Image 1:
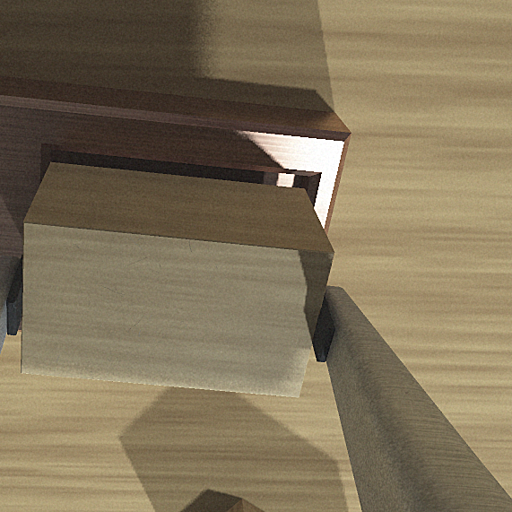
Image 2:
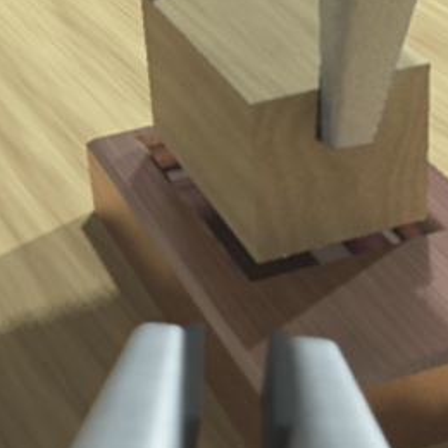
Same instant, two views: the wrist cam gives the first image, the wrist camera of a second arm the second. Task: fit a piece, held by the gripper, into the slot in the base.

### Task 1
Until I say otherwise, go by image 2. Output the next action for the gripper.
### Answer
It's lined up and straight, so slide it straight in.
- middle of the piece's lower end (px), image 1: [170, 242]
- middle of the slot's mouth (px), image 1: [173, 237]
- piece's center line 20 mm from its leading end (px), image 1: [170, 283]
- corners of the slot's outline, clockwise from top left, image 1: [49, 152], [312, 179], [282, 313], [44, 292]
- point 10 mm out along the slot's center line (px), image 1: [173, 256]
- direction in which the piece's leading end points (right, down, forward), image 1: [0.00, -0.44, 0.90]
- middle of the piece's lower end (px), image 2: [281, 172]
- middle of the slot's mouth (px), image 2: [279, 180]
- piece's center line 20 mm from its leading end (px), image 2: [277, 84]
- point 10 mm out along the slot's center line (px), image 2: [277, 136]
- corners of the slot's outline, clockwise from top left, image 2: [144, 138], [301, 102], [432, 227], [252, 276]
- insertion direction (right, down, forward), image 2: [0.06, 0.84, 0.54]
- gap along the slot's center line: 2.0 mm
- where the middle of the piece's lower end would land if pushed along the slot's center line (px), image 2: [282, 181]
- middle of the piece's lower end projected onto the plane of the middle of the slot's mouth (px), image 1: [170, 238]
